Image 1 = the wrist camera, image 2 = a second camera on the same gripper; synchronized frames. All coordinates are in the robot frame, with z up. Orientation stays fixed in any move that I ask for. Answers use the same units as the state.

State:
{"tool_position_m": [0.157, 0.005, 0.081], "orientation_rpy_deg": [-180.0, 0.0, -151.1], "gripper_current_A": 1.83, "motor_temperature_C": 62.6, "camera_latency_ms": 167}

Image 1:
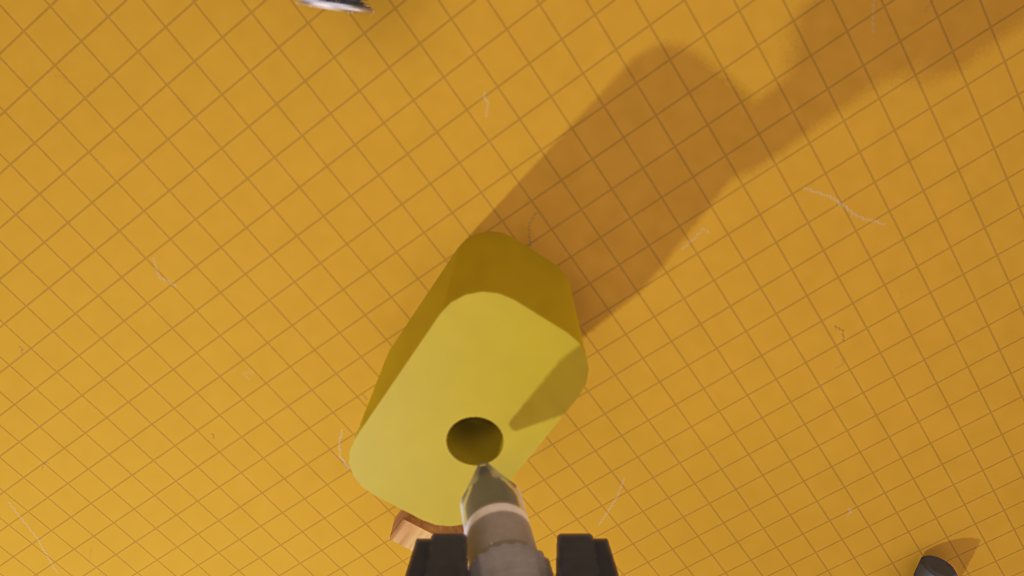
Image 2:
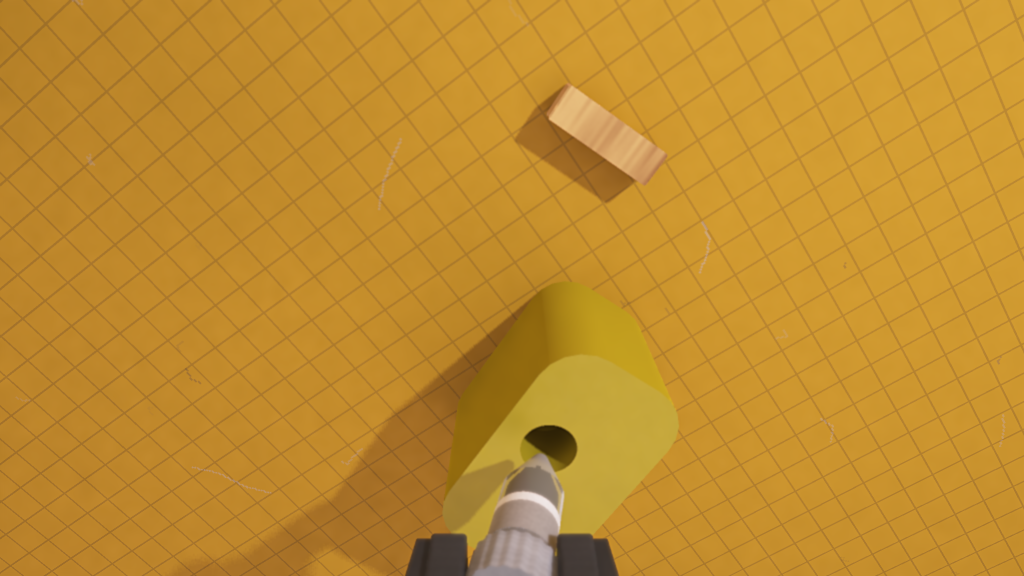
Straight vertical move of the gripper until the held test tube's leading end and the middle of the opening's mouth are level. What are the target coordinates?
[0.157, 0.005, 0.074]
